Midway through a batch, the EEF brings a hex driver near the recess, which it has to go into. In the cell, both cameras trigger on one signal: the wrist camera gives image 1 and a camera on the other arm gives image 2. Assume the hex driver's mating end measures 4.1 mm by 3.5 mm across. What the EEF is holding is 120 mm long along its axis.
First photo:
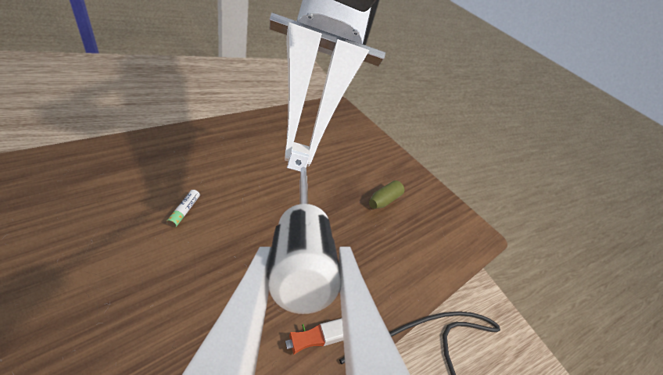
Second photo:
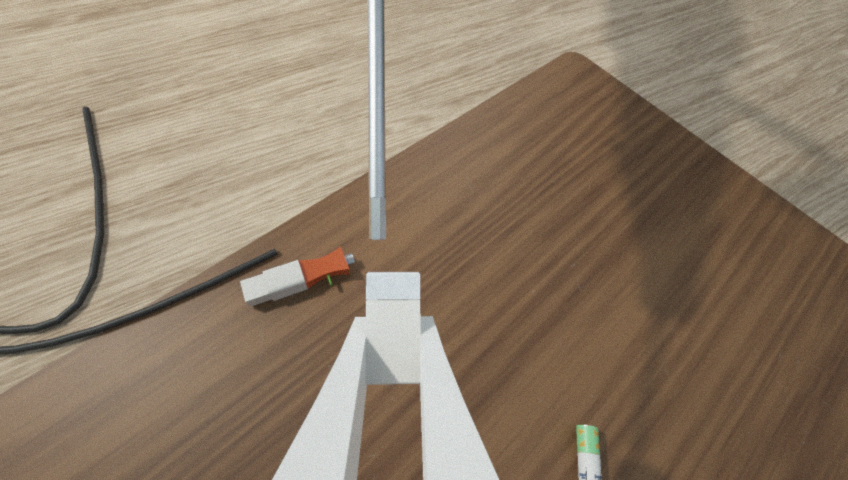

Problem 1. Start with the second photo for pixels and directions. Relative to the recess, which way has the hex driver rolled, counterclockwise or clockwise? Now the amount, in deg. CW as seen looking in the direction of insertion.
Hard to tell from this view: somewhere between 29° clockwise and 1° clockwise. A closer look or another angle would help.
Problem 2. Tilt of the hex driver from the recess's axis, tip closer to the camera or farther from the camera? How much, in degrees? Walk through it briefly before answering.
Tip at (377, 239)
50 mm back along its center line: (376, 33)
If it were straight, that would be at (378, 44)
The difference has a component of 12.6 px closer to the camera
At about 2.49 px/mm, that's 12.6 / 2.49 = 5.1 mm
Its rear end leans asin(5.1 / 50) = 6° that way, so its tip points farther from the camera
Answer: farther, 6°
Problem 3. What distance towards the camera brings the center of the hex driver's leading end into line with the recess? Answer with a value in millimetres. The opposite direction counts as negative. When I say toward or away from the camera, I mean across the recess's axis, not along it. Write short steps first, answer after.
The second photo: tip at (377, 239), recess at (394, 273)
The first photo: tip at (303, 169), recess at (298, 162)
Let g be the gap along the axis, d the offset away from the second photo's camera, and s the offset to the right in the second photo
s ≈ -4.0 mm
In the second photo it looks 8.0 mm out along the axis: 1.0 g - 0.04 d = 8.0
In the first photo it looks 3.8 mm out along the axis: 0.34 g + 0.94 d - 0.08 s = 3.8
Solving: g = 8.0 mm, d = 0.8 mm
Answer: 0.8
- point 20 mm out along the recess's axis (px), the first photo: (296, 174)
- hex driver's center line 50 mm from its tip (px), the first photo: (303, 197)
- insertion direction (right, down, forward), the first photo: [-0.05, -0.41, 0.91]
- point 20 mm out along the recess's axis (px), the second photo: (394, 190)
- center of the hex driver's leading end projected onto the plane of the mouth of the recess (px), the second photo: (377, 273)
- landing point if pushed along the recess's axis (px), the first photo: (303, 165)
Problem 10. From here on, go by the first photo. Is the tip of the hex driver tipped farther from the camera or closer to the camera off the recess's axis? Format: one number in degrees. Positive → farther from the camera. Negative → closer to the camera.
6
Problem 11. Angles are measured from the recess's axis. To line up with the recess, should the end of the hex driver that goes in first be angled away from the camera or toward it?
toward
